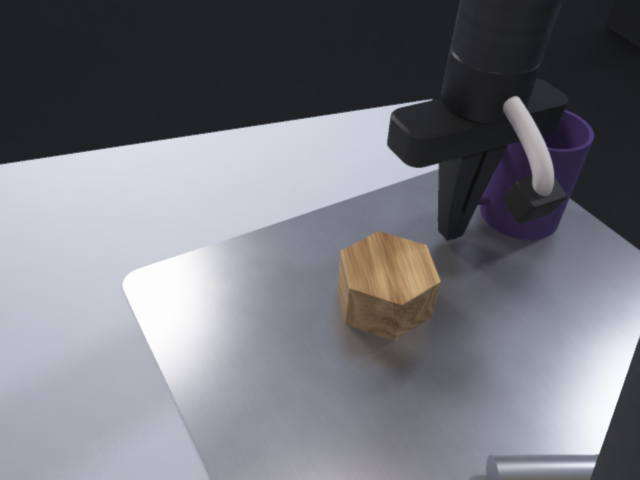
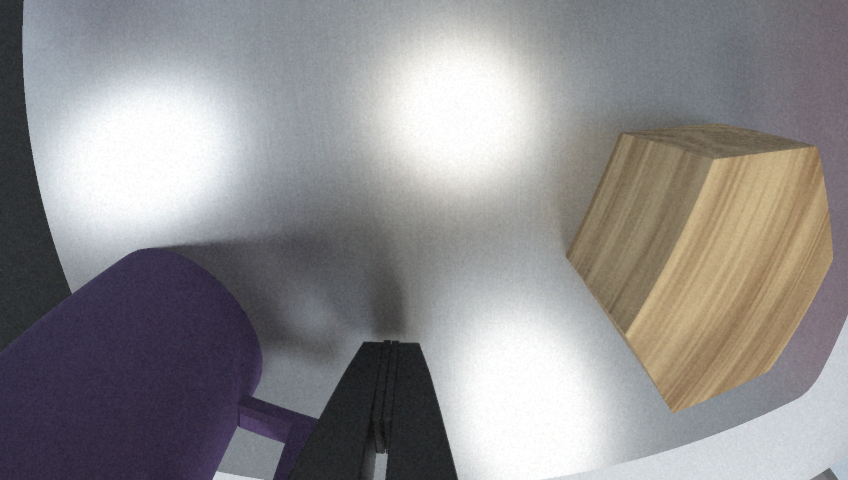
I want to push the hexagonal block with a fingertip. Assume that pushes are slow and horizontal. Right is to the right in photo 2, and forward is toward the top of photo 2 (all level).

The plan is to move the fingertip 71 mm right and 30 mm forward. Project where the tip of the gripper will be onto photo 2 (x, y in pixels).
(621, 272)

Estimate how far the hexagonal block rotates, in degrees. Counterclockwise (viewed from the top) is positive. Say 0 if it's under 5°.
0

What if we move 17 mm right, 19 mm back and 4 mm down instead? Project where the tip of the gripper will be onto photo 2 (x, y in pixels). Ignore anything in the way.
(442, 391)

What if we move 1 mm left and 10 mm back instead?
(391, 380)

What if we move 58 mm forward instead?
(384, 177)

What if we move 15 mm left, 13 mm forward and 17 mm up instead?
(331, 359)

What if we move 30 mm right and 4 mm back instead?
(484, 366)
